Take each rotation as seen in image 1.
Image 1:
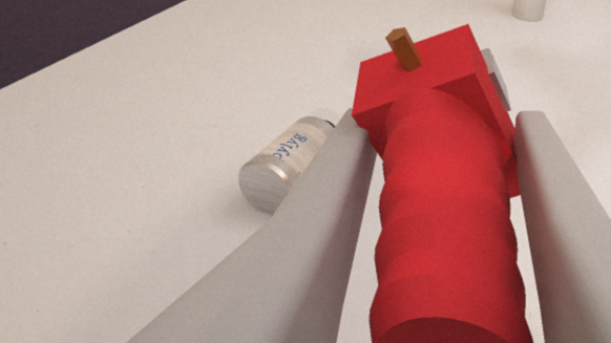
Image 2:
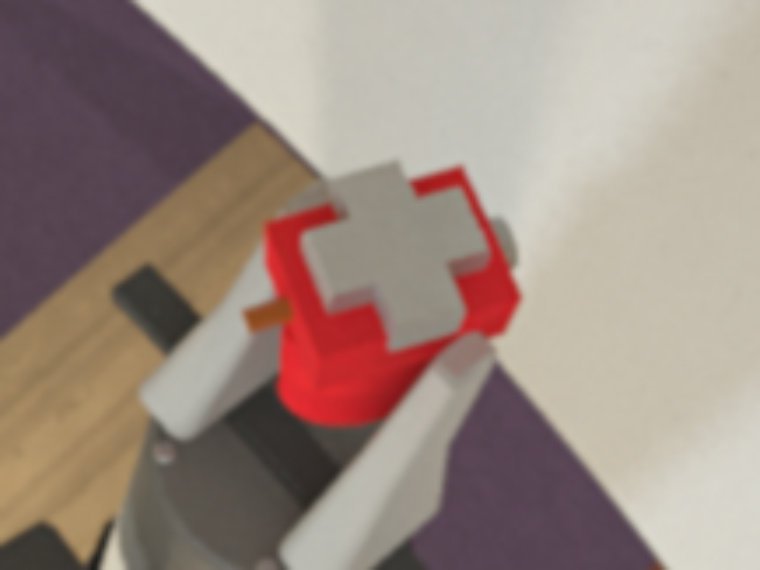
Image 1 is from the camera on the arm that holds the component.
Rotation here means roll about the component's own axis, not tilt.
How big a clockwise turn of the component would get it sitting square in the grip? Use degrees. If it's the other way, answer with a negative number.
23
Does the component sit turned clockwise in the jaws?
No
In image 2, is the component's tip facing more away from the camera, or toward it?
Toward
